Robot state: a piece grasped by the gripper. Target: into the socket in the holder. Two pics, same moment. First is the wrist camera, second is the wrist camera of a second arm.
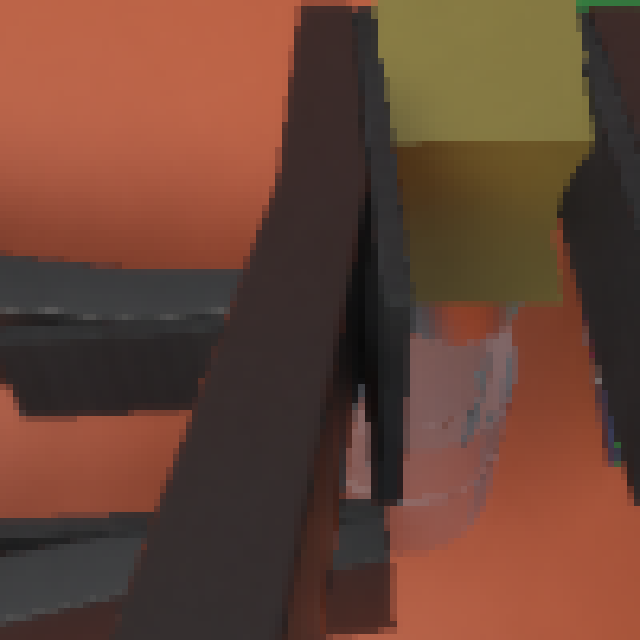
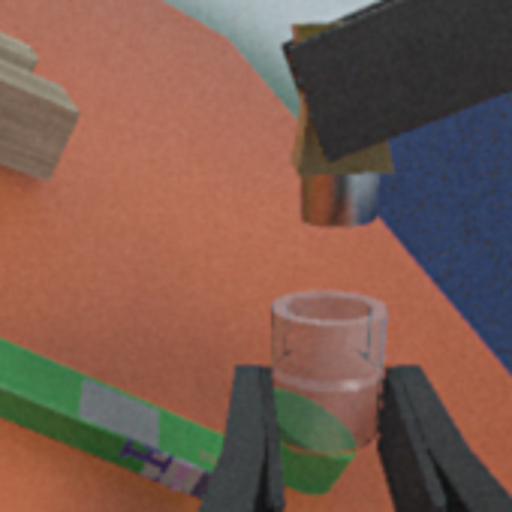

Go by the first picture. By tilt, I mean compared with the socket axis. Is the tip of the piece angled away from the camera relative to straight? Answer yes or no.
no
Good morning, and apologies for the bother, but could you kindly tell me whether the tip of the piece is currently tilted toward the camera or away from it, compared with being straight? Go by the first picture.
Toward
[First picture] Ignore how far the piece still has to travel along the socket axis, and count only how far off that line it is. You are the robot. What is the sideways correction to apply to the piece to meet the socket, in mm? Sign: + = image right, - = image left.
-2 mm
